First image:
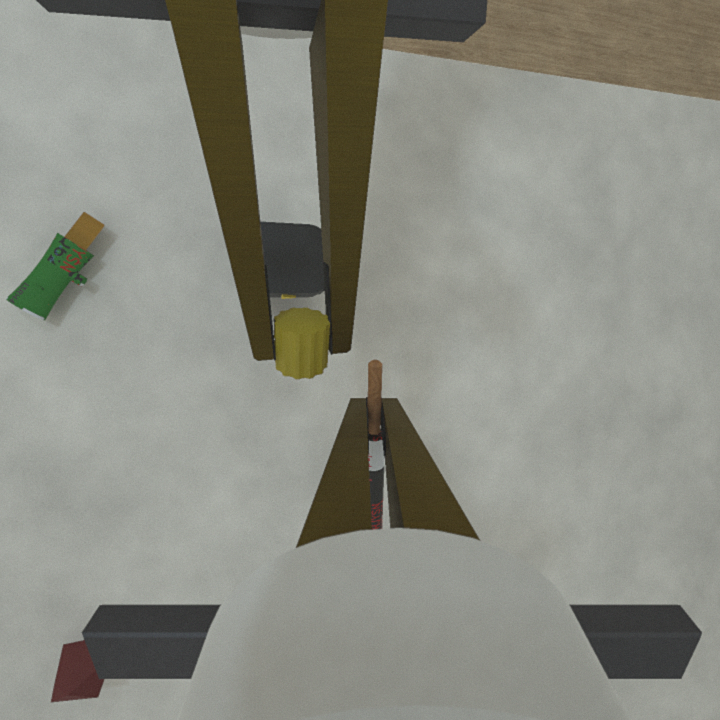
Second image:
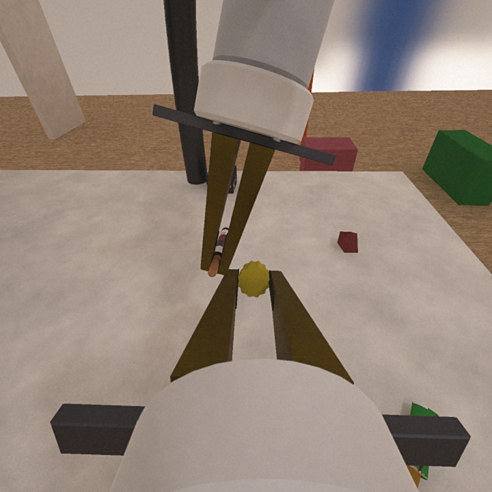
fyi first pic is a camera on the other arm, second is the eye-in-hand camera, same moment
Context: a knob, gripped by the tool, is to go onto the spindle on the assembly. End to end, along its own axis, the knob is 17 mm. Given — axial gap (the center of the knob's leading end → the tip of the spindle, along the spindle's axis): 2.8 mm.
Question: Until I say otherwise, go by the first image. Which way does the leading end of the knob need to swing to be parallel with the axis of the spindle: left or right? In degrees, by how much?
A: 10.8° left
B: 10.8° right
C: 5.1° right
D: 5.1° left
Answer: C
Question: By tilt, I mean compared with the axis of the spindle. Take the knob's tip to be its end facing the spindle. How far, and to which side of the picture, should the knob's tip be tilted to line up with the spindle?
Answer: 5.1° to the right
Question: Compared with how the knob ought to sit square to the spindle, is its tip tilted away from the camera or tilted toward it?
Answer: Away from the camera
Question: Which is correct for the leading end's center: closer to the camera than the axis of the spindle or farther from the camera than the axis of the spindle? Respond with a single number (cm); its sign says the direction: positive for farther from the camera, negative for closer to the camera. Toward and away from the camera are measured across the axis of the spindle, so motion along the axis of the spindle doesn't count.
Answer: -0.58
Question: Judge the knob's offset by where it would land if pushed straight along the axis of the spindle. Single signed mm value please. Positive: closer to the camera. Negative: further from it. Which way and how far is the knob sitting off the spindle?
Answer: 5.8
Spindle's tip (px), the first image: (375, 361)
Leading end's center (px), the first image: (301, 363)
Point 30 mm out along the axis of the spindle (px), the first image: (376, 279)
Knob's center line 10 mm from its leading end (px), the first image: (301, 338)
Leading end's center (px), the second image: (254, 274)
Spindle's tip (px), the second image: (211, 273)
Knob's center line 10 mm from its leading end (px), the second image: (253, 278)
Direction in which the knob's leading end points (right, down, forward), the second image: [0.07, -0.13, 0.99]
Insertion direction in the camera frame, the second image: [0.00, -0.28, 0.96]
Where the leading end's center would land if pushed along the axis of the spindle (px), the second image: (254, 273)
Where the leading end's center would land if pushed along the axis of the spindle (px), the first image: (301, 371)
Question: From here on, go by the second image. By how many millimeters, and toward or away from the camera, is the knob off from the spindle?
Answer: 4.3 mm toward the camera.
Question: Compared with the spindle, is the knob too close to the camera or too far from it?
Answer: Too close
